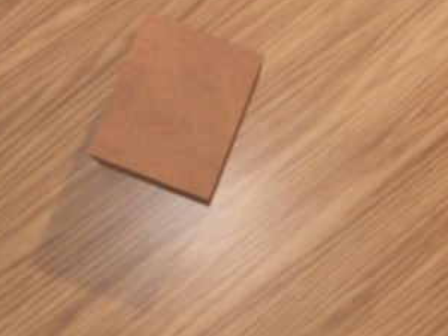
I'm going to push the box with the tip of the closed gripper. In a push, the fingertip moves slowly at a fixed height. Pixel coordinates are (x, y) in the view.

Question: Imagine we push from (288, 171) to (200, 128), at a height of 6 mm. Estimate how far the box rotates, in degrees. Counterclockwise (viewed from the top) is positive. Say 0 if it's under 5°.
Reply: 0
